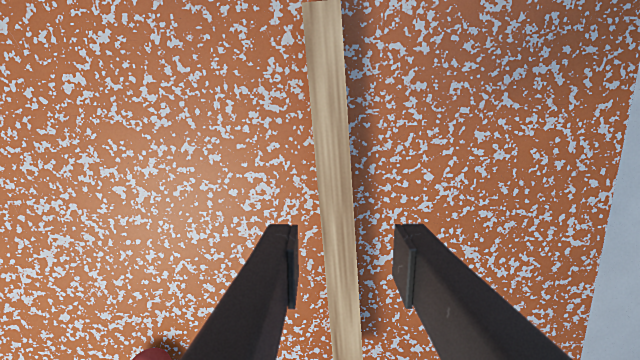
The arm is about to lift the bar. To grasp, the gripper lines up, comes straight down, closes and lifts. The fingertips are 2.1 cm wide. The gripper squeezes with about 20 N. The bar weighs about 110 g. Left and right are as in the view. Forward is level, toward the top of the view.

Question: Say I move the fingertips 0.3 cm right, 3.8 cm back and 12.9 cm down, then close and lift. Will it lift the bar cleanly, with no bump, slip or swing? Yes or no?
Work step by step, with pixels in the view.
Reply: Open fingertips: [312, 220] and [357, 220]
Their height above the table: 1.3 cm
Way in: clear.
The fingers overlap it by 1.6 cm from their tips.
Width at the pads: 2.5 cm
Once gripped, the pads press on it head-on.
Weight: about 110 g
Center of mass: [335, 201], 1.6 cm horizontally from the middle of where it's gripped
The pads can hold that.
Answer: Yes

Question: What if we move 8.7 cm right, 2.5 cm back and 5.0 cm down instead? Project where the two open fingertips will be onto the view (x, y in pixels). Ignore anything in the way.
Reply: [467, 251] and [532, 251]

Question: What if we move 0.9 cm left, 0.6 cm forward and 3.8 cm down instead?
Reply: [284, 202] and [358, 202]

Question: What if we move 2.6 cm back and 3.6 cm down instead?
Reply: [303, 265] and [374, 265]

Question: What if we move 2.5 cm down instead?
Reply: [301, 225] and [380, 225]

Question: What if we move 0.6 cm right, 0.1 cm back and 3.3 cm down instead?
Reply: [316, 221] and [391, 220]

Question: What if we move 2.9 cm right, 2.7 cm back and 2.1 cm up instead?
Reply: [383, 353] and [488, 353]

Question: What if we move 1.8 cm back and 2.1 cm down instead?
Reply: [301, 266] and [380, 266]

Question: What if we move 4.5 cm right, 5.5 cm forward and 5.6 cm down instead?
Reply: [393, 96] and [464, 96]
